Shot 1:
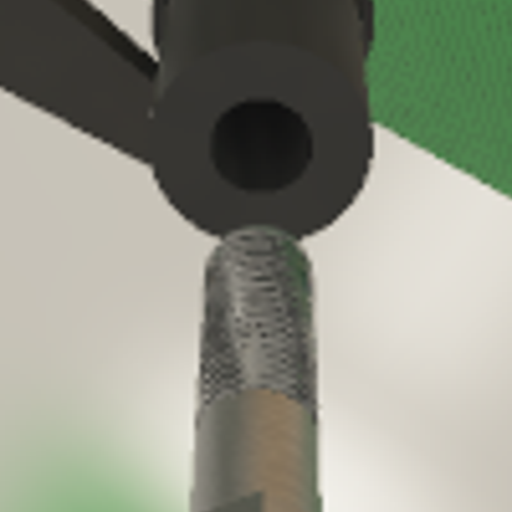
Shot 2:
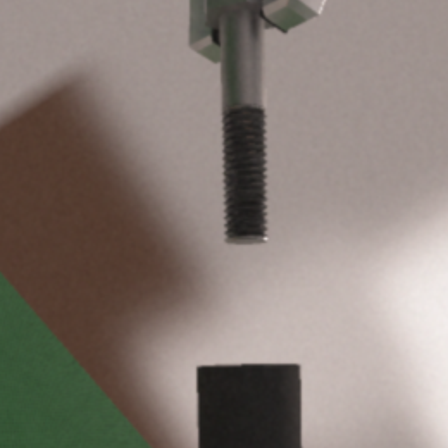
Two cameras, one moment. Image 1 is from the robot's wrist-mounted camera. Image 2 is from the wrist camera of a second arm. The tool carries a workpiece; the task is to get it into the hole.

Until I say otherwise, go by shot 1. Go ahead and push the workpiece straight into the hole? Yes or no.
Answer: Yes. It's lined up and straight, so slide it straight in.
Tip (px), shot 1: (259,271)
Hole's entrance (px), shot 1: (260,146)
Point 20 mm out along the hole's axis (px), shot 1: (259,260)
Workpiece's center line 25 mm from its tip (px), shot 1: (256,465)
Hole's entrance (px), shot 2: (248,365)
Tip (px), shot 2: (246,242)
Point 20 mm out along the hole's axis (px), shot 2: (246,251)
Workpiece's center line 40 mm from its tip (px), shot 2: (241,5)
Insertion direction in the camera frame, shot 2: [0.02, 1.00, 0.09]
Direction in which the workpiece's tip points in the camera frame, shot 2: [0.02, 1.00, 0.09]
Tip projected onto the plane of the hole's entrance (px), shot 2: (248,365)
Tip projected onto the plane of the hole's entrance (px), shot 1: (260,146)
